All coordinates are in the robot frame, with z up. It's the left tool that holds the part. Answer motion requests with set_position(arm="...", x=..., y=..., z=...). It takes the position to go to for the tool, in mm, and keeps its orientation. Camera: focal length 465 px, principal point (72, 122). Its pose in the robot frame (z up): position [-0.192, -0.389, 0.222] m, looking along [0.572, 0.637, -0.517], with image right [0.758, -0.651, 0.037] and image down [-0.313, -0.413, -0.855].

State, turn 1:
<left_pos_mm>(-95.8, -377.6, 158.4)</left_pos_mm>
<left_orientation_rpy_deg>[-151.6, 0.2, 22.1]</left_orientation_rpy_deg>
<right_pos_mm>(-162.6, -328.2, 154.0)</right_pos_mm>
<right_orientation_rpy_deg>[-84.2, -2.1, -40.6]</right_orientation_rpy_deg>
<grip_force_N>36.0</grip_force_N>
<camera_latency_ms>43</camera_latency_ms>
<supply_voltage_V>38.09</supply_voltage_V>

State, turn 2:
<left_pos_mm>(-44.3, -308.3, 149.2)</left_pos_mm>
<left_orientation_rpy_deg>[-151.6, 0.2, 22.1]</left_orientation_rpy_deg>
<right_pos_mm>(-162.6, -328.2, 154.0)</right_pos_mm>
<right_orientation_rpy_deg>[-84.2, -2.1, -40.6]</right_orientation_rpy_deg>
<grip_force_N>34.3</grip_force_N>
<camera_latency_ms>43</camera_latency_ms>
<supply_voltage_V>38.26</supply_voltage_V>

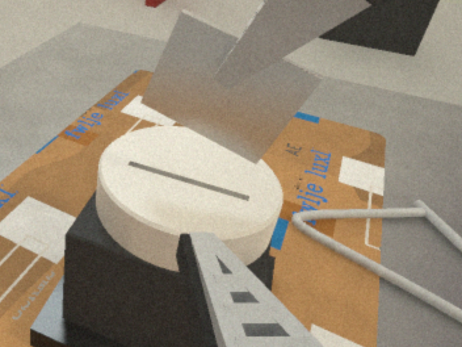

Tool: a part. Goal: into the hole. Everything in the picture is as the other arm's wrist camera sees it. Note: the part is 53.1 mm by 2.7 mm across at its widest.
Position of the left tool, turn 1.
(-95.8, -377.6, 158.4)

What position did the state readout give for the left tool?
(-44.3, -308.3, 149.2)

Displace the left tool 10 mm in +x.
set_position(arm="left", x=-34.3, y=-308.3, z=149.2)
